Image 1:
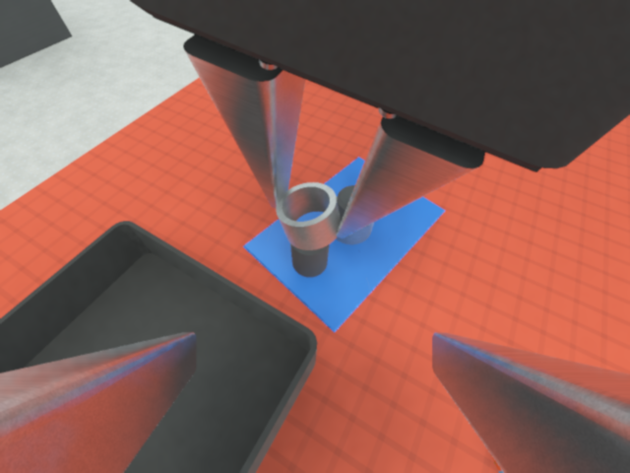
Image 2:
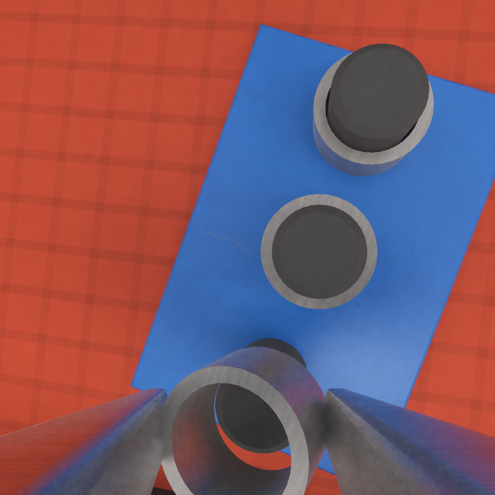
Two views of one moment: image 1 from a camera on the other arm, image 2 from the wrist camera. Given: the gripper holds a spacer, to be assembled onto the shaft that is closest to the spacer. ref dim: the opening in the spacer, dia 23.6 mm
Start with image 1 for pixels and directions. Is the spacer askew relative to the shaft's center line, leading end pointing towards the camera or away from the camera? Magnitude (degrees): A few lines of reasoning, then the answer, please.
Leading end at (313, 227)
10 mm back along its center line: (309, 215)
If it were straight, that would be at (313, 216)
The difference has a component of 1.6 px away from the camera
At about 1.58 px/mm, that's 1.6 / 1.58 = 1.0 mm
Its back end leans asin(1.0 / 10) = 6° that way, so its leading end points towards the camera
So: Towards, 6 deg
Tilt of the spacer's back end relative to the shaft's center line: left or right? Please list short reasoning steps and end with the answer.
Leading end at (313, 227)
10 mm back along its center line: (309, 215)
If it were straight, that would be at (313, 216)
The difference has a component of 4.3 px left
At about 1.99 px/mm, that's 4.3 / 1.99 = 2.2 mm
Its back end leans asin(2.2 / 10) = 13° that way, so its leading end points right
So: Left
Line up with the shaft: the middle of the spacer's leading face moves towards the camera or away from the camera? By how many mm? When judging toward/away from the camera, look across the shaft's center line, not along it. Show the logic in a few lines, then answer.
Image 1: leading end at (313, 227), shaft at (310, 235)
Image 2: leading end at (262, 414), shaft at (259, 410)
Let g be the gap along the axis, d the offset away from image 1's camera, and s the offset to the right in image 1
s ≈ 1.8 mm
In image 1 it looks 4.2 mm out along the axis: 0.56 g + 0.83 d - 0.01 s = 4.2
In image 2 it looks 0.7 mm out along the axis: 0.36 g - 0.72 d - 0.6 s = 0.7
Solving: g = 6.4 mm, d = 0.7 mm
So: Towards, 0.7 mm
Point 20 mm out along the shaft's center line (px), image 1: (310, 213)
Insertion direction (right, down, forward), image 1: [-0.02, 0.55, 0.83]
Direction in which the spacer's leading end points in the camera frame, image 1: [0.20, 0.63, 0.75]
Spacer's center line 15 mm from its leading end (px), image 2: (235, 441)
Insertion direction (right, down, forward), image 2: [0.14, 0.01, 0.99]
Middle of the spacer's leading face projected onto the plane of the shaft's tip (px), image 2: (265, 404)
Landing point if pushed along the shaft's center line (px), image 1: (313, 234)
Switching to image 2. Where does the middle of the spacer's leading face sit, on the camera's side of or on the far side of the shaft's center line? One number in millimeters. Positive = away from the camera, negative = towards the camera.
-1.7
